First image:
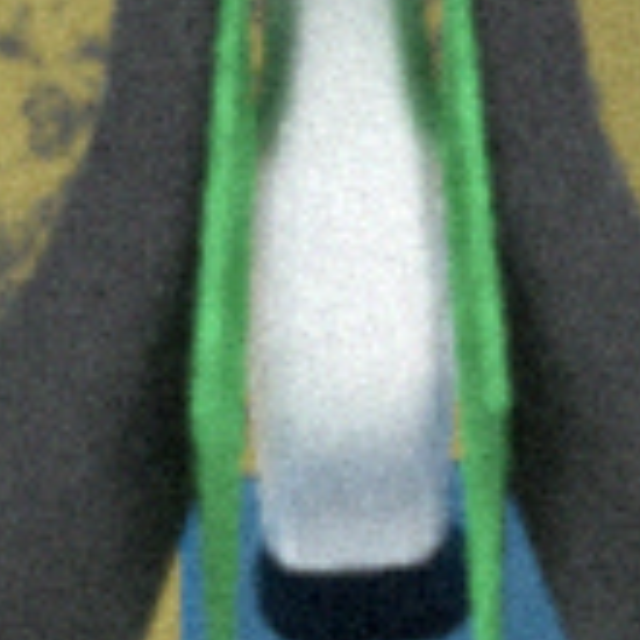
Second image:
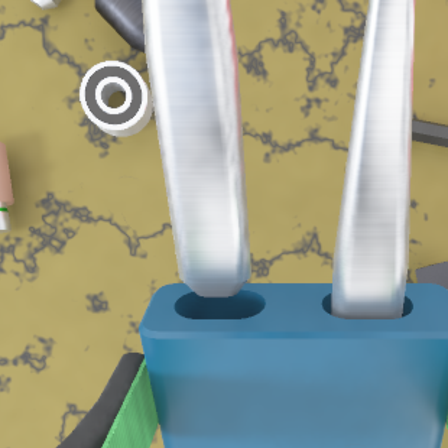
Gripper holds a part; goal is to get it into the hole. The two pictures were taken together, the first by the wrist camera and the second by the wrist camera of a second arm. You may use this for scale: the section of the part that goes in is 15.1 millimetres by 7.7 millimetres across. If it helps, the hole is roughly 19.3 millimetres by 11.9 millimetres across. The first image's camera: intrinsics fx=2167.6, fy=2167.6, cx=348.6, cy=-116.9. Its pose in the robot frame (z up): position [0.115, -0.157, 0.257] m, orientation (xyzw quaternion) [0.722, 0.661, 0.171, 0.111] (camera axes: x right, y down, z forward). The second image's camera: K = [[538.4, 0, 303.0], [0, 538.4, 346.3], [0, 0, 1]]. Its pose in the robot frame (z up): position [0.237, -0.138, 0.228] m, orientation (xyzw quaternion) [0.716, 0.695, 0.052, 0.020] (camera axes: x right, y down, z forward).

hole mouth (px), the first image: [367, 577]
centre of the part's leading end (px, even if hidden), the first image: [355, 538]
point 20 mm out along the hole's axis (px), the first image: [366, 486]
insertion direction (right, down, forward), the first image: [0.01, 0.60, 0.80]
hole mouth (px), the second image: [220, 304]
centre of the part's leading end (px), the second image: [217, 291]
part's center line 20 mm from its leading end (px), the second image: [207, 200]
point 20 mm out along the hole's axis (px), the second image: [210, 213]
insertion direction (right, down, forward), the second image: [0.00, 0.81, 0.59]
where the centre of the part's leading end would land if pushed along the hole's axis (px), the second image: [218, 297]
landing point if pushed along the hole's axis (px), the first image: [355, 545]
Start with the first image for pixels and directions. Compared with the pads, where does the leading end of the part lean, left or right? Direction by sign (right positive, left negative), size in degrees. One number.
0
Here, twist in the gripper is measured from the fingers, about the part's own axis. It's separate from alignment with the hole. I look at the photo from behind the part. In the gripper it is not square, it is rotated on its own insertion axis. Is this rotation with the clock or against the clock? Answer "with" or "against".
against
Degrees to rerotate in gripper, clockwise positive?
+3°
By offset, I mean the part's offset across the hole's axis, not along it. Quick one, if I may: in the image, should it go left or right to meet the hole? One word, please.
right
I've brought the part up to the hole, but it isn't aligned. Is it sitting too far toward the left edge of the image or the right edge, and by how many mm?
The left edge, 1.0 mm
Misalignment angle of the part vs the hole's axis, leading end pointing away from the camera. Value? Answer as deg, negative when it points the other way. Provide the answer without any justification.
0
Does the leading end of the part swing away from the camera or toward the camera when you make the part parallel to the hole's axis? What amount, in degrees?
0°
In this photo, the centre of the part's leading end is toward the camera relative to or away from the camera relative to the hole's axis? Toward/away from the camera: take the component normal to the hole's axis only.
away
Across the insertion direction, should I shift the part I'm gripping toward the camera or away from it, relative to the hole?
I should shift it toward the camera.
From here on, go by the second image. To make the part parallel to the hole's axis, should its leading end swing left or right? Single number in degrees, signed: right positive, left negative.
0
